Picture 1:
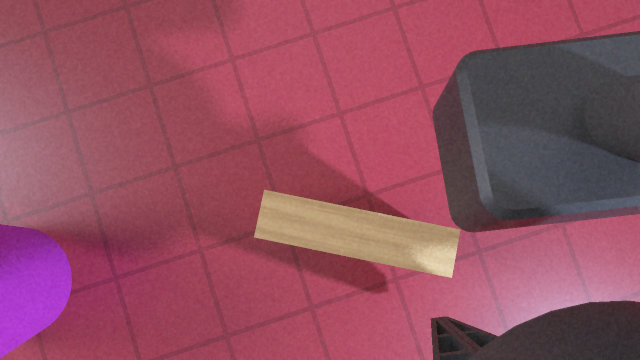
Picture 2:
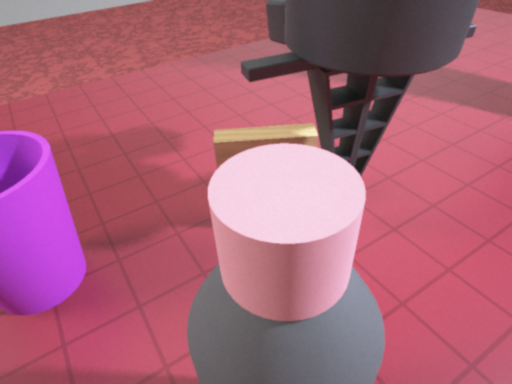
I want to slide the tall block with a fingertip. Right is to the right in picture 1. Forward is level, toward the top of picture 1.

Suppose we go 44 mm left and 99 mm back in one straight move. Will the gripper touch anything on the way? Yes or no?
Yes
